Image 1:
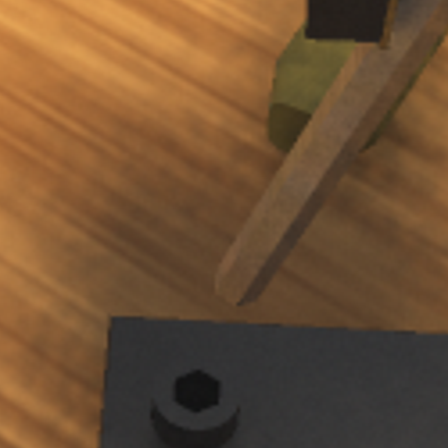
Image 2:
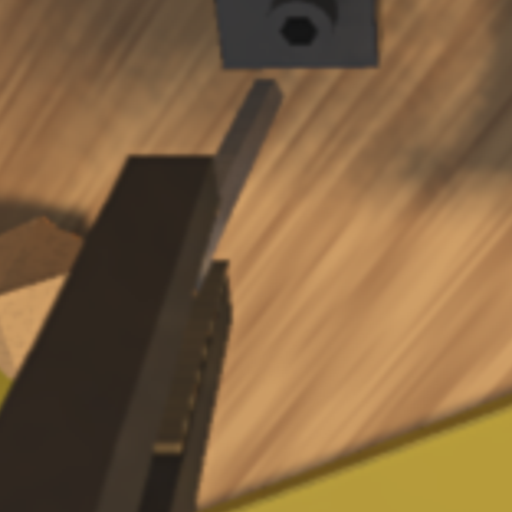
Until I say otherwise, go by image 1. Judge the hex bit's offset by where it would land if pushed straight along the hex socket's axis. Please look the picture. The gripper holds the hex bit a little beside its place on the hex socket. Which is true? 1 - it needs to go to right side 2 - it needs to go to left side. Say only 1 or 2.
2
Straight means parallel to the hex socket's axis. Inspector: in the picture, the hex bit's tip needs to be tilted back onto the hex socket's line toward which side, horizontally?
Right
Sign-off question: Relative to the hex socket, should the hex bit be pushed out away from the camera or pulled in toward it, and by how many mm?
In toward the camera, 1 mm
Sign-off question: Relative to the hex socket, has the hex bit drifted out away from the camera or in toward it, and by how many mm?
Out away from the camera, 1 mm
